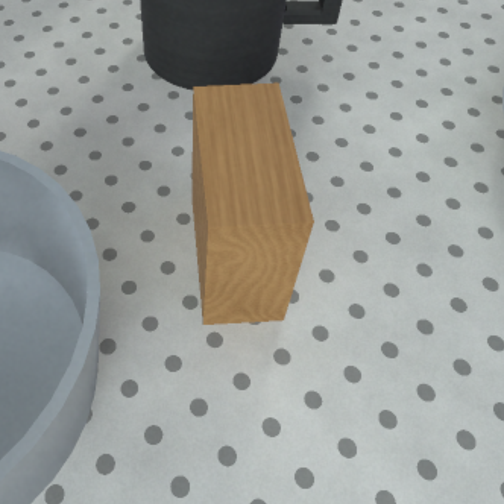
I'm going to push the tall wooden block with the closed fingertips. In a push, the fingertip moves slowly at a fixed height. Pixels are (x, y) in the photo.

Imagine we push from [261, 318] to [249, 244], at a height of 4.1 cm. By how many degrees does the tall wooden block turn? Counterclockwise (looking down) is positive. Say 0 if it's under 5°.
0
